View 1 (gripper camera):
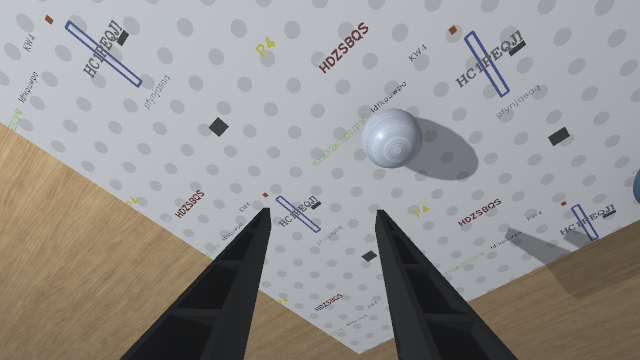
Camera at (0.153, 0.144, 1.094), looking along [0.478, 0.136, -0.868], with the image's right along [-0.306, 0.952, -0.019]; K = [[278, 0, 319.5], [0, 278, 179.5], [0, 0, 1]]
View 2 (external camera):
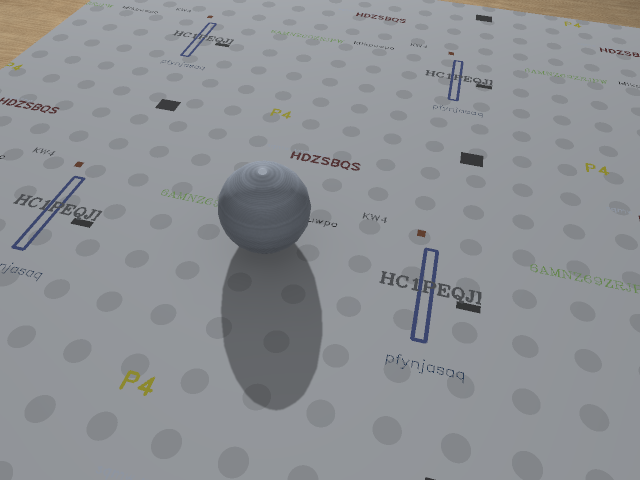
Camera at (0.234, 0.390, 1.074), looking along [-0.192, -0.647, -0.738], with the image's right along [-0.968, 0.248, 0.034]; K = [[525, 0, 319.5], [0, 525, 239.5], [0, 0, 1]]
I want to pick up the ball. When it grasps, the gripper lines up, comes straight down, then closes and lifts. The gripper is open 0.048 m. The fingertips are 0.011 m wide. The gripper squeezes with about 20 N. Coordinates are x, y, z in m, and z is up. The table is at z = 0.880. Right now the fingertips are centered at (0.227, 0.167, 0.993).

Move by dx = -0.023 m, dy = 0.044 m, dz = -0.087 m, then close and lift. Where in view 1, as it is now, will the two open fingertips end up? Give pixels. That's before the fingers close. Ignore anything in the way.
(359, 133) and (427, 133)

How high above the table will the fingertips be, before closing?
0.026 m

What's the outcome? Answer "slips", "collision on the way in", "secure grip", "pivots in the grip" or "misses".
secure grip

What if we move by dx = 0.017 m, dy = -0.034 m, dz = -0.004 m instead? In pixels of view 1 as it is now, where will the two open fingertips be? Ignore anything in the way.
(195, 221) and (294, 222)

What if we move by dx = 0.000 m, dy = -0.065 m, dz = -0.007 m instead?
(132, 171) and (239, 172)
